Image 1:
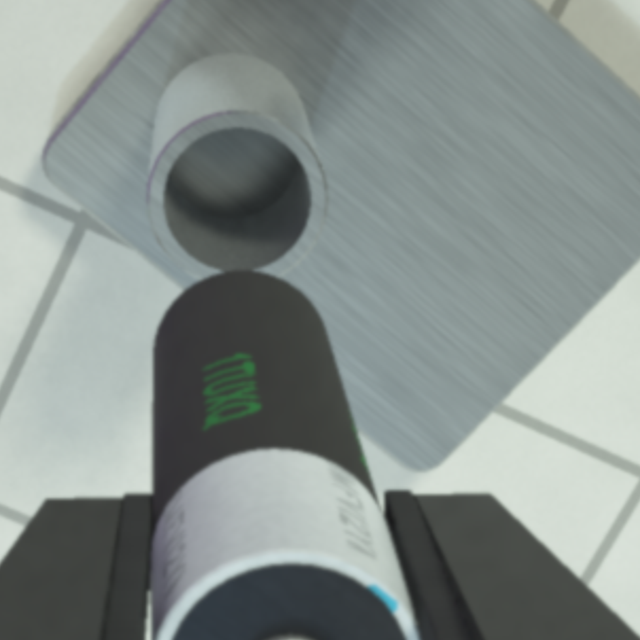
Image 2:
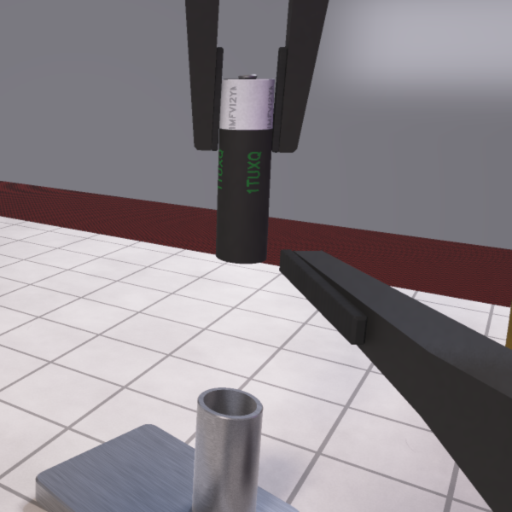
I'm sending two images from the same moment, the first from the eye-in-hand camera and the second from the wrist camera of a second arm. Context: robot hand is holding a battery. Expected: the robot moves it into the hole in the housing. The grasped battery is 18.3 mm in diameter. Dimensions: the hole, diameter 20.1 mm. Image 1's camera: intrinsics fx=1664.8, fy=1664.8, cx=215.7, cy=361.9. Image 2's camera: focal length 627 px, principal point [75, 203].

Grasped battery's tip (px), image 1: [241, 353]
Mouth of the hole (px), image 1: [237, 200]
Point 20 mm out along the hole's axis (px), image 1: [241, 239]
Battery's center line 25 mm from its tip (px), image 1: [254, 446]
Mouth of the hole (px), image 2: [229, 402]
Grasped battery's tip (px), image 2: [240, 257]
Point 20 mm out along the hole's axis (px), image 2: [232, 353]
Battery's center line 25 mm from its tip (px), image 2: [243, 191]
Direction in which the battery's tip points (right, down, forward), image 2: [0.01, 0.98, 0.19]
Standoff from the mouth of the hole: 57.1 mm
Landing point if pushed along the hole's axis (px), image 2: [232, 400]
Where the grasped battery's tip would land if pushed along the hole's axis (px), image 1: [230, 215]
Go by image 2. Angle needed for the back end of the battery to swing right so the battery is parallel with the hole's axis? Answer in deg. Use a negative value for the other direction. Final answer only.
+1.3
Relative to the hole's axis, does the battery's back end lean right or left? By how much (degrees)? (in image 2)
1.3 deg left
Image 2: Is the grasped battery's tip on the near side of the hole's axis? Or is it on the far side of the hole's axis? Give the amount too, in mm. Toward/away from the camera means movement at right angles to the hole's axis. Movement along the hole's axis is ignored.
2.1 mm to the far side
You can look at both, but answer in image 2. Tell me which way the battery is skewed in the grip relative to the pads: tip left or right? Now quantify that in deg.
1.3 deg right
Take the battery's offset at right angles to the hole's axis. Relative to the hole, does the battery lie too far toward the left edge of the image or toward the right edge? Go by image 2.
It lies too far toward the right edge.
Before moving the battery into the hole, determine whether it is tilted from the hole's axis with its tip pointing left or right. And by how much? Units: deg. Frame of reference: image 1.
1.3 deg left
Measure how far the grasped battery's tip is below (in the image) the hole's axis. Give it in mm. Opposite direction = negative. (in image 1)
+2.0
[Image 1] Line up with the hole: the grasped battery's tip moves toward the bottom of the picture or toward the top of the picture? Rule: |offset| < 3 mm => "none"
none
